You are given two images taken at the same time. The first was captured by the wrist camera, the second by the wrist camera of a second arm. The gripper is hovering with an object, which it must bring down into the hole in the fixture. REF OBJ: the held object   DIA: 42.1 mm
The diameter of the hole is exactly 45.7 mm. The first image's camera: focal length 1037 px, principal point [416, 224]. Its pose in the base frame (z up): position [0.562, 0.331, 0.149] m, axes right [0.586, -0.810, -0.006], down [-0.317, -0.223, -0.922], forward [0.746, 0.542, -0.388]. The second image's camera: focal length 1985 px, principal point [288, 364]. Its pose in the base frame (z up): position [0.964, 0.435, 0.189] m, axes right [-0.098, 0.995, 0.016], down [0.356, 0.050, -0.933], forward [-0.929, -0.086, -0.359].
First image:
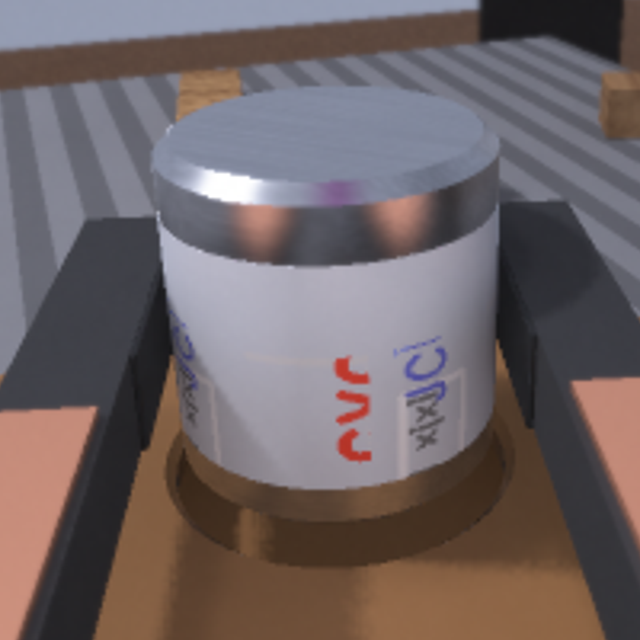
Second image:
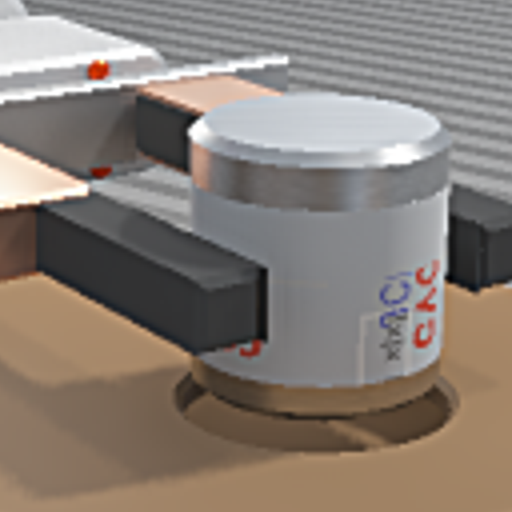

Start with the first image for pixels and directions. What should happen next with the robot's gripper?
It's lined up and straight, so slide it straight in.
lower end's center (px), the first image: [340, 434]
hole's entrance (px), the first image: [341, 448]
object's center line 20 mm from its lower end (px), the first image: [334, 304]
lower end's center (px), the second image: [314, 377]
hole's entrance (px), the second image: [316, 395]
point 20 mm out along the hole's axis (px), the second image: [319, 283]
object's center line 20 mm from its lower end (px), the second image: [317, 265]
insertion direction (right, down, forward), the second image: [-0.02, 0.93, 0.36]
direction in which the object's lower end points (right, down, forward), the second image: [-0.02, 0.93, 0.36]
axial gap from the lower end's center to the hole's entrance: 3.0 mm
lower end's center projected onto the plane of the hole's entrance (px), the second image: [313, 394]
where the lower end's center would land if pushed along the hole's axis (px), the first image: [341, 452]
